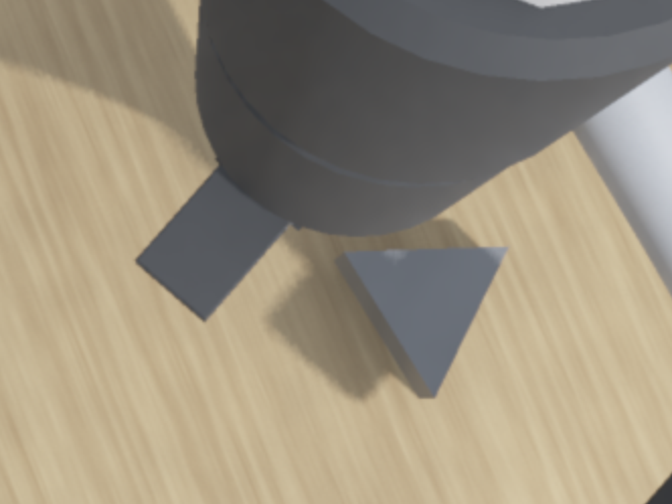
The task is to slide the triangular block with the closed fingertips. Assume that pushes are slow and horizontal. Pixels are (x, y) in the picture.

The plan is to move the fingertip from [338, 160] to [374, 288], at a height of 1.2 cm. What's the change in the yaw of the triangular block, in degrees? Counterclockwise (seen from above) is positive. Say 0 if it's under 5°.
29
